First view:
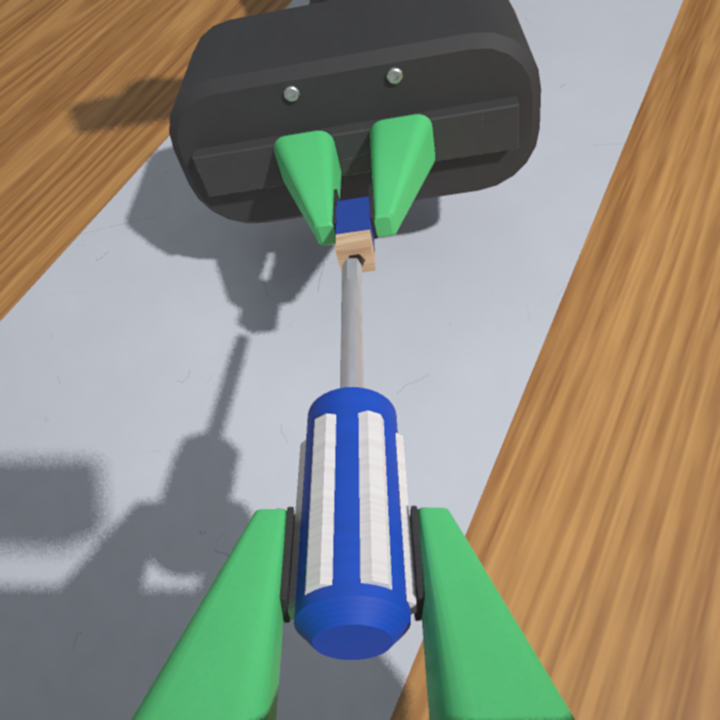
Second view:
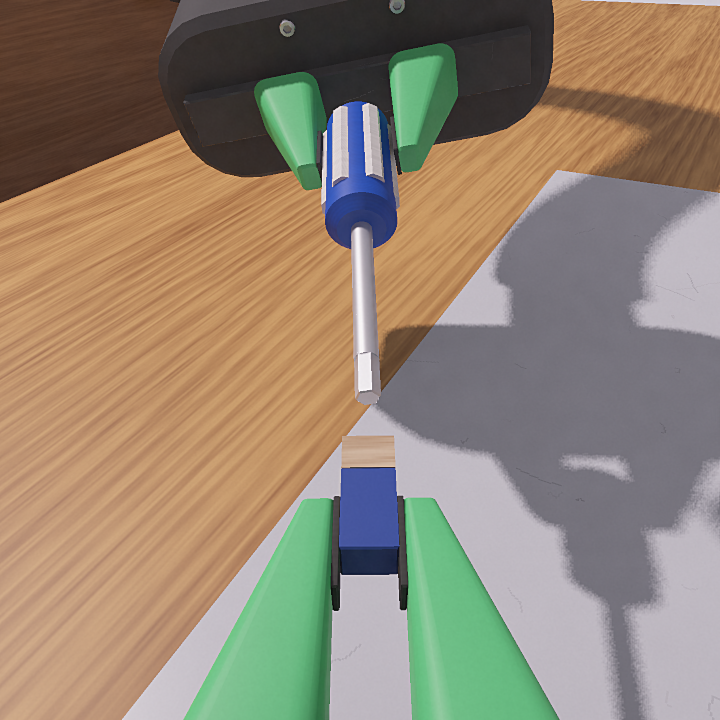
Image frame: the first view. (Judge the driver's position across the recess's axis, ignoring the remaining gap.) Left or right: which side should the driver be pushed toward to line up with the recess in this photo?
right

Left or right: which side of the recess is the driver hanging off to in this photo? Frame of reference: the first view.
left

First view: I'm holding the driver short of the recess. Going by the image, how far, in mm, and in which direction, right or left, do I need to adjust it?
1.1 mm, right

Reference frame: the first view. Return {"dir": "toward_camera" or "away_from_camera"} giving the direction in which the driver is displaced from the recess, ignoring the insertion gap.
{"dir": "toward_camera"}

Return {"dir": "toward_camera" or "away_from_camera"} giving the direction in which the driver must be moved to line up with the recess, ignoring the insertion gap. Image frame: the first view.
{"dir": "away_from_camera"}

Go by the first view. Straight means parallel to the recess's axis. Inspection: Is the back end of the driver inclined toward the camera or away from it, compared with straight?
The back end is inclined 7° toward the camera.

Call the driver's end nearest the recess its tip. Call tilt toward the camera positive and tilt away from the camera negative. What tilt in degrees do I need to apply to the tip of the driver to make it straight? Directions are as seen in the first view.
+7°

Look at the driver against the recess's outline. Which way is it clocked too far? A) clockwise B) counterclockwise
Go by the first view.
A

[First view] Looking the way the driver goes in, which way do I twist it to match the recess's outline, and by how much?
Counterclockwise, 12°

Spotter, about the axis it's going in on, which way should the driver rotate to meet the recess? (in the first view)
Counterclockwise
